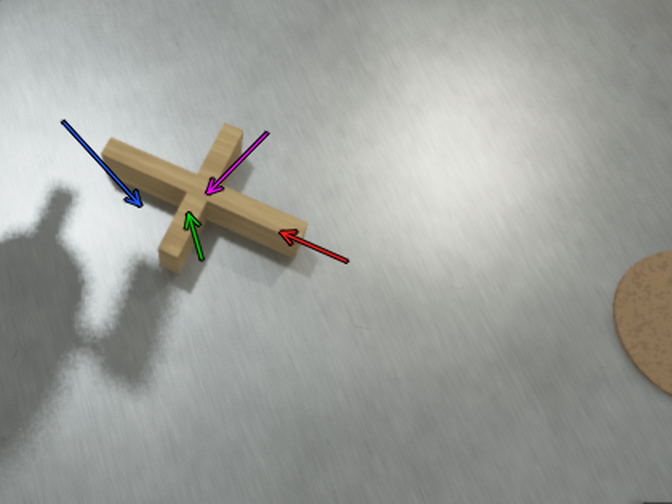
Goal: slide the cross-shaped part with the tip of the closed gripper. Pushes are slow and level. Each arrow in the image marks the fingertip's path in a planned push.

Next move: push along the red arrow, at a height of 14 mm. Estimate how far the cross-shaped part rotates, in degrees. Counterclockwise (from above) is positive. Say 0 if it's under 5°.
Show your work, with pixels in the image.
The push goes from (346, 261) to (281, 232).
In the image, it goes mostly left.
The center of mass is at (202, 197).
The push's line passes through the center of mass.
Pushing left, through the center of mass, slides it with almost no turn.
Answer: 0
